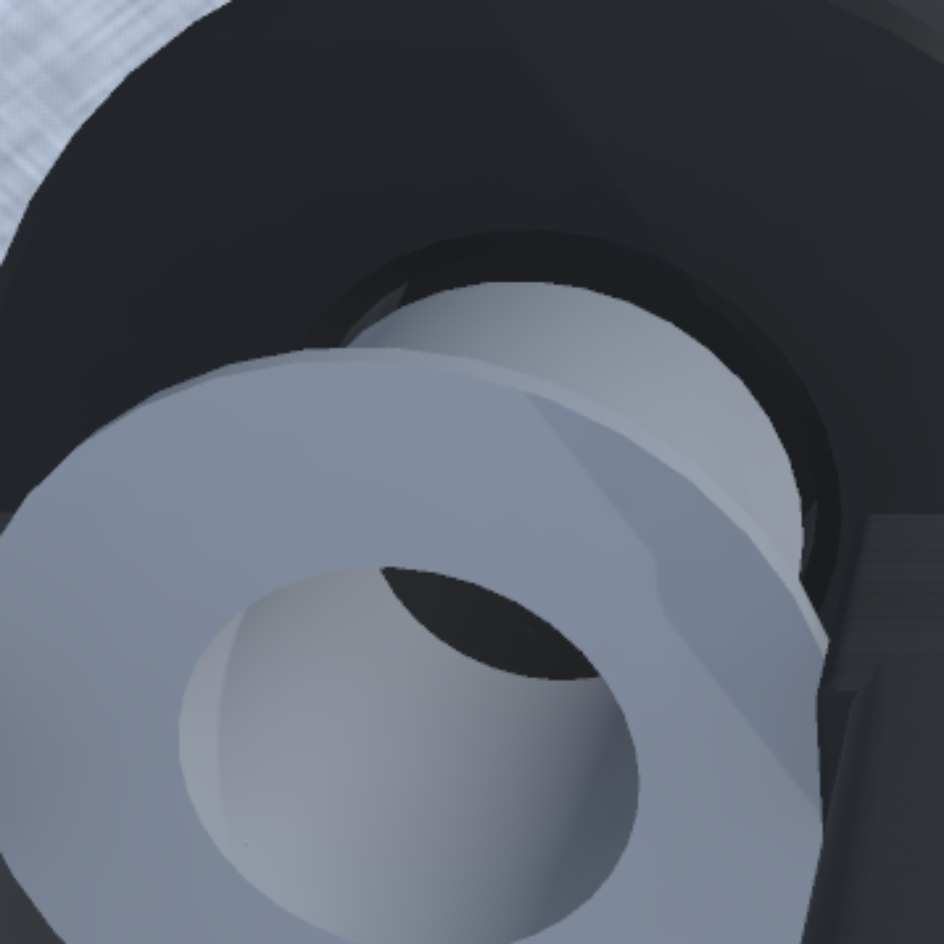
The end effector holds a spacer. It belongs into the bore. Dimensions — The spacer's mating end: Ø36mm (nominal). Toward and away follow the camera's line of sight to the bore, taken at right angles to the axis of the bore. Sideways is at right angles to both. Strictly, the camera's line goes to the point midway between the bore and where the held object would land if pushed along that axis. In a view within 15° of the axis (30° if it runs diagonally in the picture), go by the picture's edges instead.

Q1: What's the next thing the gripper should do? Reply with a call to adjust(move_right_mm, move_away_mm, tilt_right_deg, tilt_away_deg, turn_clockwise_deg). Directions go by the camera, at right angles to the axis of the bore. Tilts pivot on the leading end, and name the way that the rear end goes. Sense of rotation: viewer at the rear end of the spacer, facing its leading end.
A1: adjust(-0.1, -0.2, 0, 0, 0)
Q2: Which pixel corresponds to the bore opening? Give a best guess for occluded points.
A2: [555, 503]
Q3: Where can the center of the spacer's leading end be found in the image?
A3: [546, 524]
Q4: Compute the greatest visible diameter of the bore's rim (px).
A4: 527 px
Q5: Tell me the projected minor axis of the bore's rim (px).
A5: 453 px
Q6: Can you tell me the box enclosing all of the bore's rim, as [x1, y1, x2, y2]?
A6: [294, 259, 812, 723]
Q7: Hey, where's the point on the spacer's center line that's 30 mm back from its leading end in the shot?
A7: [418, 756]
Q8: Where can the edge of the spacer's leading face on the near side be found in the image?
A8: [661, 318]
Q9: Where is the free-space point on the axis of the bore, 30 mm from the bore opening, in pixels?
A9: [432, 723]
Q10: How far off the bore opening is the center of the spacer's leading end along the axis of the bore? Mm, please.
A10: 3.1 mm
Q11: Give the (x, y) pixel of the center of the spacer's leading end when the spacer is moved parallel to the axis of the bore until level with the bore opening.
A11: [556, 505]
